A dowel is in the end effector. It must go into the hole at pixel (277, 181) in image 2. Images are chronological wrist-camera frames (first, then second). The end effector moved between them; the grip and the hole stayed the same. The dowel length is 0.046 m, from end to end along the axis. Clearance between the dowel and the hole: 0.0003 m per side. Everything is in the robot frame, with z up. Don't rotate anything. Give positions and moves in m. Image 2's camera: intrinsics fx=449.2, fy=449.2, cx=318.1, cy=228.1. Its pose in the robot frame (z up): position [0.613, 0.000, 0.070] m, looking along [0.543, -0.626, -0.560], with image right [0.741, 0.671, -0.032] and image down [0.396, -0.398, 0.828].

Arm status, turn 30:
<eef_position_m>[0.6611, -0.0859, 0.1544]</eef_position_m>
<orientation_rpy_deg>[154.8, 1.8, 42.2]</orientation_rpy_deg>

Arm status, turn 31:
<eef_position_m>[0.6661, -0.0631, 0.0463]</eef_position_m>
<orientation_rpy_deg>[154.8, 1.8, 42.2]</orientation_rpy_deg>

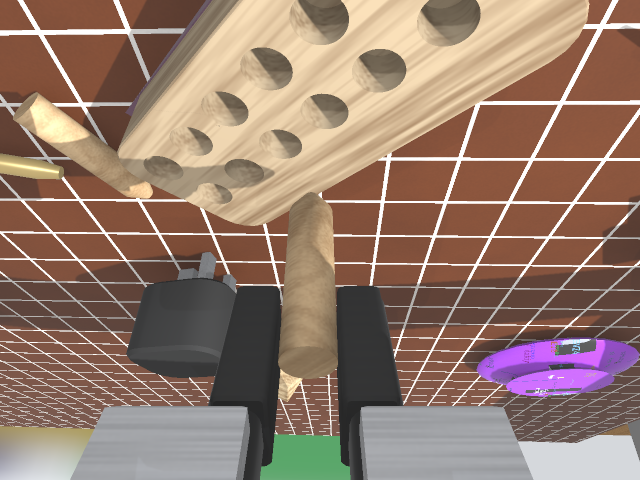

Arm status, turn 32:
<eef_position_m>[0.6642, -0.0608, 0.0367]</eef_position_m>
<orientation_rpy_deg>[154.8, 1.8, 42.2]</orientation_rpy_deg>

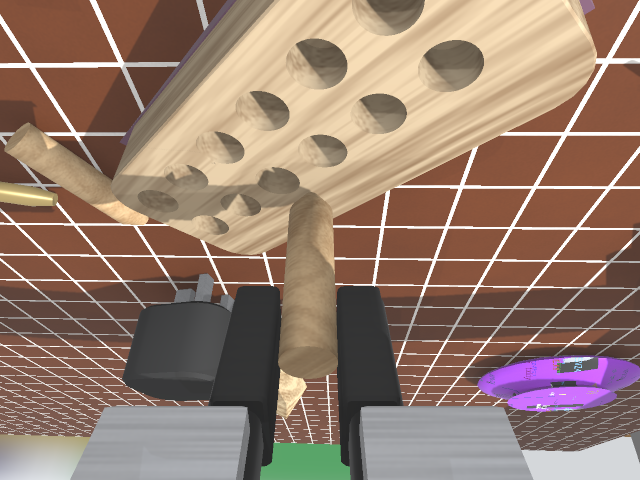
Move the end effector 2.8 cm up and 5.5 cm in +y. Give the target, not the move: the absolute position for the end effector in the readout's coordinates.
[0.6642, -0.0058, 0.0647]
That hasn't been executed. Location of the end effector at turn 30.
[0.6611, -0.0859, 0.1544]
